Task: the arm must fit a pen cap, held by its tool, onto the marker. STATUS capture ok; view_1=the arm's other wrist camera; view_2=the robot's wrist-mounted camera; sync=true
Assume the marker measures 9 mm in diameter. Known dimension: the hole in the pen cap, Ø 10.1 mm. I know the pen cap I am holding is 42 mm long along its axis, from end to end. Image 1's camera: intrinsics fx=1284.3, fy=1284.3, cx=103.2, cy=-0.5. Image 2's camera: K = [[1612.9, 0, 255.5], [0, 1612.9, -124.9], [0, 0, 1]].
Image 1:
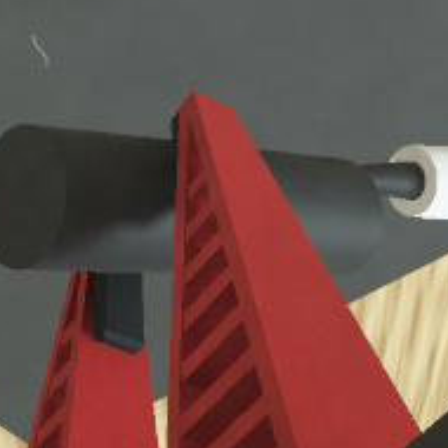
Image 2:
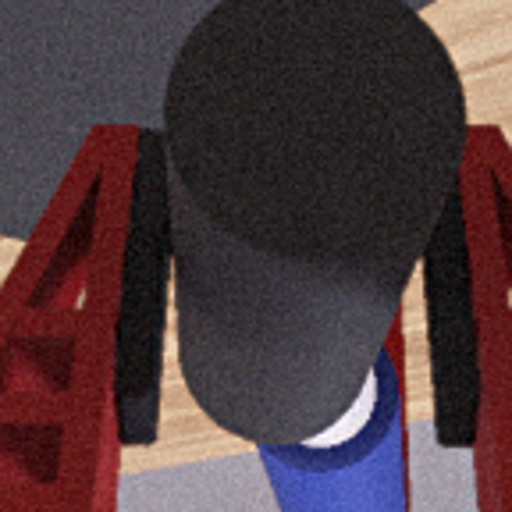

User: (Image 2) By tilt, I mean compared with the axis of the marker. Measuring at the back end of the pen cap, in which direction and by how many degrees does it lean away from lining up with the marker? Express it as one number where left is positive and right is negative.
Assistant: -6°
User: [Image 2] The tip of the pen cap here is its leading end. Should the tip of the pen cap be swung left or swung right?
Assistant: It should be swung right.
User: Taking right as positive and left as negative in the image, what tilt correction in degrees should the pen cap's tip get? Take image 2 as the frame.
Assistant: 6°
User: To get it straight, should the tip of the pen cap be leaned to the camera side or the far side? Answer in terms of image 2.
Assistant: Lean it 5° to the camera side.
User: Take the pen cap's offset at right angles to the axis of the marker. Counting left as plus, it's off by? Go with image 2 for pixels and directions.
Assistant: 2.4 mm
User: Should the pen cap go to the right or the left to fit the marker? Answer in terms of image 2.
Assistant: It should go to the right.
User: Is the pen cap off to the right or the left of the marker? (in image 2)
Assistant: It's off to the left.
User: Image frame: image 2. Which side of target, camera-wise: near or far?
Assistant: Near.
